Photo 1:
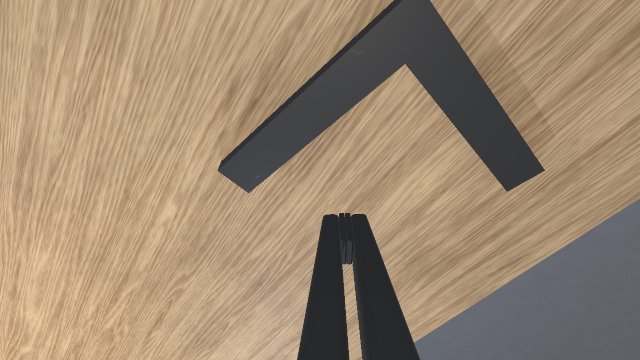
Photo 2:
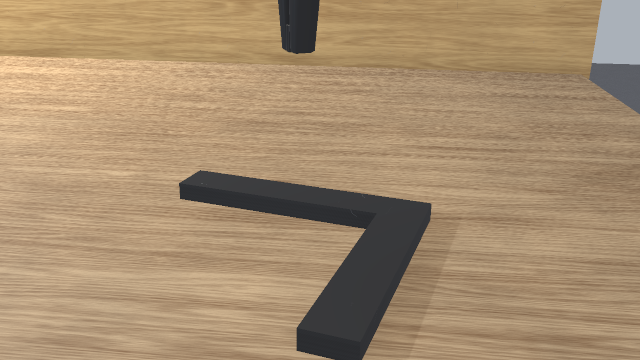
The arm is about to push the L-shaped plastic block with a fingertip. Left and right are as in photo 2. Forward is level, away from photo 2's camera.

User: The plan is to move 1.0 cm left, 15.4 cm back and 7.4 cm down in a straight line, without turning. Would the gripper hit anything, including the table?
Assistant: No
